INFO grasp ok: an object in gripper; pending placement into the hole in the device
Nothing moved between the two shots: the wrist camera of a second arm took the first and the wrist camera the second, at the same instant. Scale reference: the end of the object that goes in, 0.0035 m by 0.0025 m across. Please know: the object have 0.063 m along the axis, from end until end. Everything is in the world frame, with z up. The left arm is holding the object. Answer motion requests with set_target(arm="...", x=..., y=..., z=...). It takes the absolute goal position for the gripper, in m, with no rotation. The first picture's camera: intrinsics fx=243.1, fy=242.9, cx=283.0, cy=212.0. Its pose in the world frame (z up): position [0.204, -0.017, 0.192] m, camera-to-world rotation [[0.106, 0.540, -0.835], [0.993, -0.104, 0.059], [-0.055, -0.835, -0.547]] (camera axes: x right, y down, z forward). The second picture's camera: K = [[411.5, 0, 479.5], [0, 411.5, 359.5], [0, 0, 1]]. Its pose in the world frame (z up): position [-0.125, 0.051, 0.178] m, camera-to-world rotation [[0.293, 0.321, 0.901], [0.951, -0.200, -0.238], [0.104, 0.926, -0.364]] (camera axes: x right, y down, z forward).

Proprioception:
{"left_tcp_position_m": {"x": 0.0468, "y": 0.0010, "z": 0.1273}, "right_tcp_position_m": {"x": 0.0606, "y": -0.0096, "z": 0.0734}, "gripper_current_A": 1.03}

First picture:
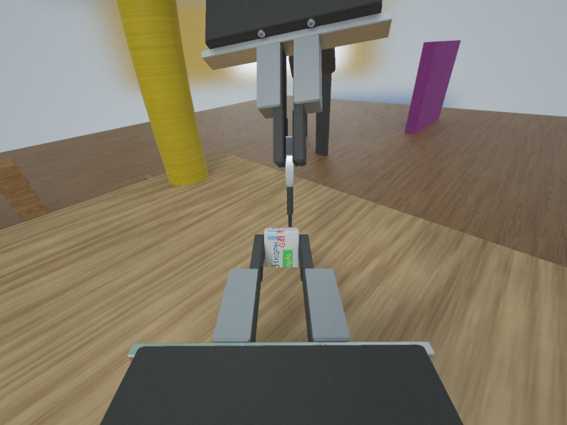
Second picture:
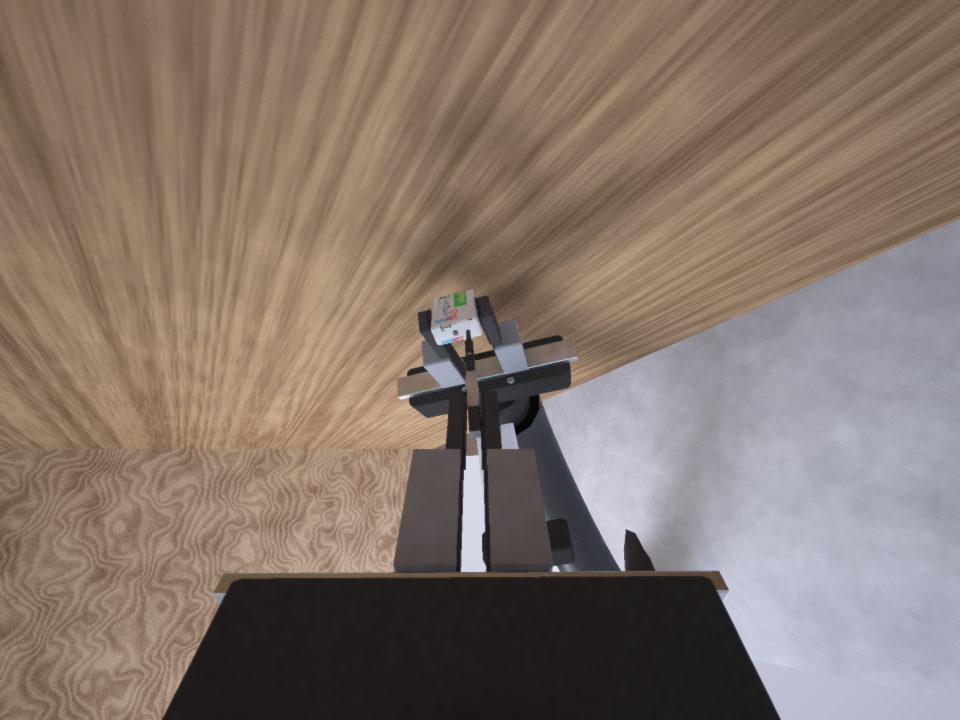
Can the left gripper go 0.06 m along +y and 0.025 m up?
set_target(arm="left", x=0.0468, y=0.0610, z=0.1523)
